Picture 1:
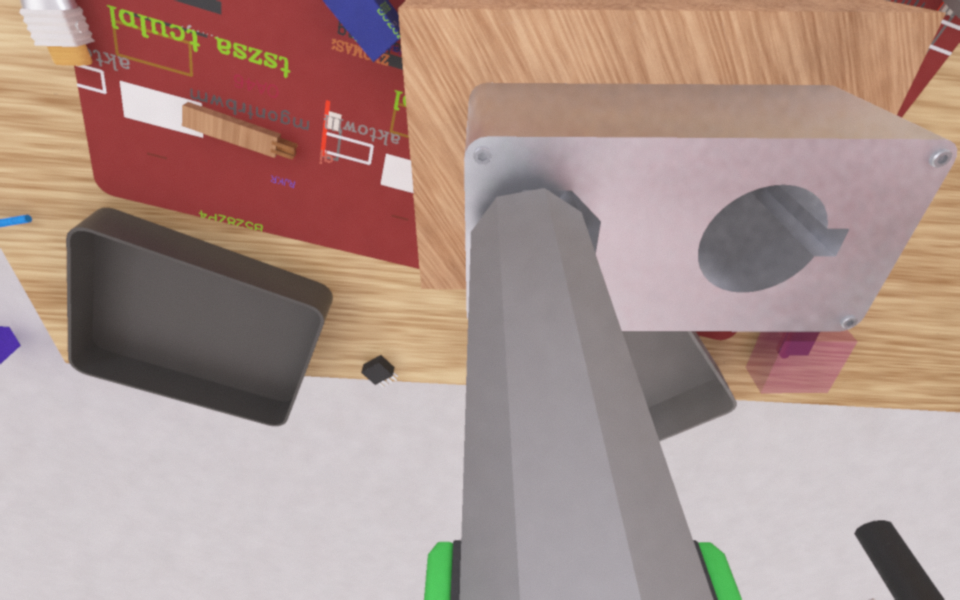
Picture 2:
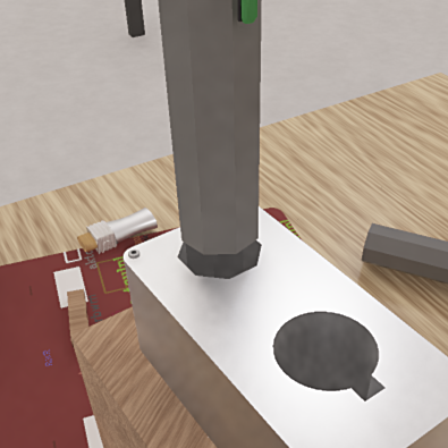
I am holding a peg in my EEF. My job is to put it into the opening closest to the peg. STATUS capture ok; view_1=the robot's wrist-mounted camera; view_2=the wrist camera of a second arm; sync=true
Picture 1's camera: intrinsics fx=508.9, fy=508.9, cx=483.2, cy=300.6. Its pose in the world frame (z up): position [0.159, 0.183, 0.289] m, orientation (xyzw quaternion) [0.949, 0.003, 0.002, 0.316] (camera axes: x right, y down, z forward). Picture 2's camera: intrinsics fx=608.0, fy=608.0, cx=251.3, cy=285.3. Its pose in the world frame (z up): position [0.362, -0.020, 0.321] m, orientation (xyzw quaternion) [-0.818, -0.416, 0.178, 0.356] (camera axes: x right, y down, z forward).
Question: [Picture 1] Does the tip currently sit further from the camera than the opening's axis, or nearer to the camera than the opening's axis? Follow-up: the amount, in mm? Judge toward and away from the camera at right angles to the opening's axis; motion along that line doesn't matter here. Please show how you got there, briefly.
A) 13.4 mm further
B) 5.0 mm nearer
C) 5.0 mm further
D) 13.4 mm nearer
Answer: Picture 1: tip at (528, 241), opening at (542, 241)
Picture 2: tip at (219, 229), opening at (220, 250)
Let g be the gap along the axis, d the offset away from picture 1's camera, and s the offset to the right in picture 1
s ≈ -4.6 mm
In picture 1 it looks -0.8 mm out along the axis: 0.51 g + 0.86 d + 0.02 s = -0.8
In picture 2 it looks 9.7 mm out along the axis: 0.77 g - 0.45 d - 0.45 s = 9.7
Solving: g = 7.0 mm, d = -5.0 mm
Final answer: B
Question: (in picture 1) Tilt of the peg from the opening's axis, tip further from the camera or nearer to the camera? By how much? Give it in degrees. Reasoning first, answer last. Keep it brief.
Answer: If it were straight, the peg would be seen about 31° from end-on
It's seen about 31° from end-on
Its tail end leans 31 - 31 = 0°
Final answer: 0°
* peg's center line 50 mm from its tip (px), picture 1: (544, 347)
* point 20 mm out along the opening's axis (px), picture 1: (549, 274)
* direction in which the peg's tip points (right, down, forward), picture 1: [0.00, -0.60, 0.80]
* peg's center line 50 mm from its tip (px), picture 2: (215, 132)
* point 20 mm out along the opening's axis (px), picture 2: (218, 215)
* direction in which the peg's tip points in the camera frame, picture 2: [0.00, 0.73, 0.69]
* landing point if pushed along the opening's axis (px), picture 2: (220, 241)
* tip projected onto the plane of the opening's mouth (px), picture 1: (527, 231)
